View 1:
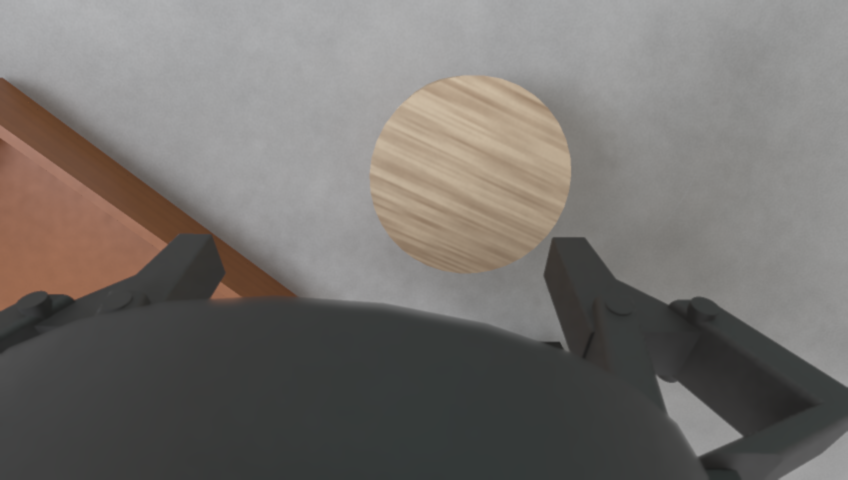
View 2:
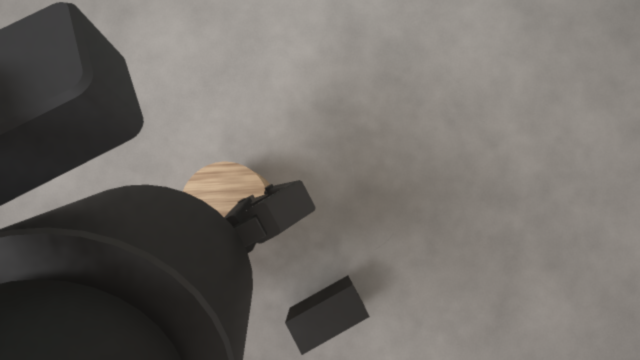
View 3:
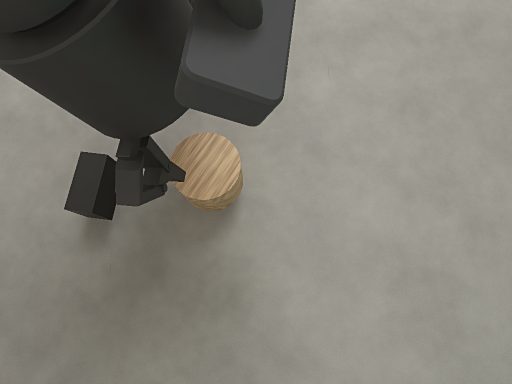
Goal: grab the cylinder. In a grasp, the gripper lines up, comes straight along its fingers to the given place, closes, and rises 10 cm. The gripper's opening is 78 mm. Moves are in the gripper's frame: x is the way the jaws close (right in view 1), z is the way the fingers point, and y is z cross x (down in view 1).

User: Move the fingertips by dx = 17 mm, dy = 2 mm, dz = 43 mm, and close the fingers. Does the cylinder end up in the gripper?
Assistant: Yes

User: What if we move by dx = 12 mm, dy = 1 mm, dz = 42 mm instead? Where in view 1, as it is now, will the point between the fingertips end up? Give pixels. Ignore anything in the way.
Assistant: (431, 177)

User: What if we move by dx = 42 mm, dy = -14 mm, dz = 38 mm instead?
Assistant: (537, 138)

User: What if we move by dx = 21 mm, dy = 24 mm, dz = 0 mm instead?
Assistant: (465, 325)
